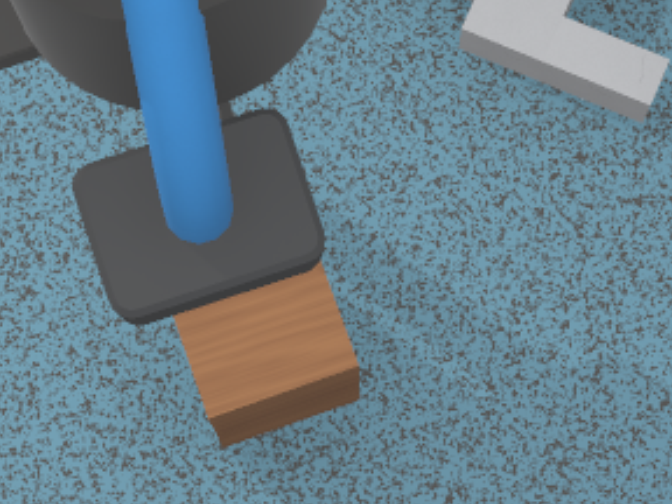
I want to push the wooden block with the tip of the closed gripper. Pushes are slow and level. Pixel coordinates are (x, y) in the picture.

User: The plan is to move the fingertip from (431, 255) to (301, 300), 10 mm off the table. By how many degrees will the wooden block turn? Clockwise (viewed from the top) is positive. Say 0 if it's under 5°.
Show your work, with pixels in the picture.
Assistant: In the picture, it goes mostly left.
The center of mass is at (265, 343). Projected to the push's height, it's at (268, 354).
The push's line passes above the center of mass.
Pushing left, above the center of mass, turns it counterclockwise.
Answer: -12
